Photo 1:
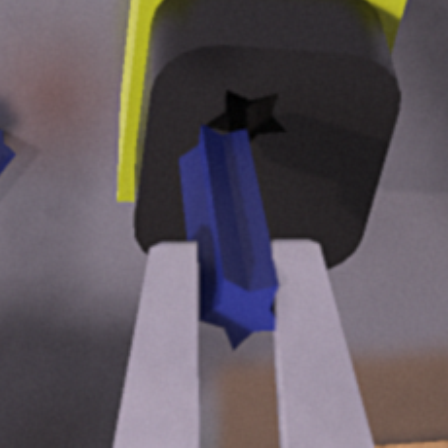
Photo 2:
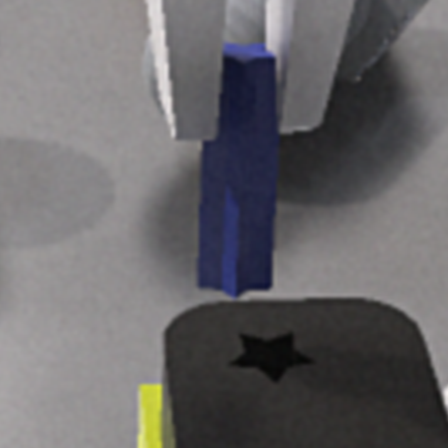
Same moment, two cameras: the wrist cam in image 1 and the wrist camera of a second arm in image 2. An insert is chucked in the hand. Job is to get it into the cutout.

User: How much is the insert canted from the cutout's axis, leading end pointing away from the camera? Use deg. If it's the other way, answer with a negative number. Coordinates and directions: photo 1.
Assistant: 11
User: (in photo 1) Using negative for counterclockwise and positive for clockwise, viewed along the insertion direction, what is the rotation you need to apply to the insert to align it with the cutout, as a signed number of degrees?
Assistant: -5°
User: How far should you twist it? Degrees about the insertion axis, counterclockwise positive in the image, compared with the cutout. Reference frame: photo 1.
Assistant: +5
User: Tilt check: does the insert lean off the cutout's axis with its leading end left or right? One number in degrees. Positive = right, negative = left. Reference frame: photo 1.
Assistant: -3
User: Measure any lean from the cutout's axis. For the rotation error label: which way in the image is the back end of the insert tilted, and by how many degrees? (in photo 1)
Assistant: Right, 3°
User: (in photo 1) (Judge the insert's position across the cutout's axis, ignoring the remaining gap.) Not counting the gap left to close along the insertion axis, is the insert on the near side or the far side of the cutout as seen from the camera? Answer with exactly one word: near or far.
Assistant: near
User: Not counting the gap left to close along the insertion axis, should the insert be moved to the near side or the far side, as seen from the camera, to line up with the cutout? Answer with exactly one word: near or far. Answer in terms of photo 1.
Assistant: far
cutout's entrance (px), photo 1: x=247, y=118
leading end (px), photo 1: x=217, y=153
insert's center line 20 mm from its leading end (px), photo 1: x=230, y=236
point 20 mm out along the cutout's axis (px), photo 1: x=256, y=214
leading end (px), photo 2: x=234, y=284
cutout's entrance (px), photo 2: x=270, y=355
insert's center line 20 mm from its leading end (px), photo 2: x=239, y=153
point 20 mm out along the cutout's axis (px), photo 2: x=278, y=241
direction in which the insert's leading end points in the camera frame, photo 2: [-0.06, 0.93, 0.35]
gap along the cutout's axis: 11.0 mm
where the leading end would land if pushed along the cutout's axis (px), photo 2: x=231, y=345
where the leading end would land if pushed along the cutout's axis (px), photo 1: x=214, y=103
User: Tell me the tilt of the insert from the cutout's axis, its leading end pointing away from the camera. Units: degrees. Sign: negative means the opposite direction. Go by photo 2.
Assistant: -12
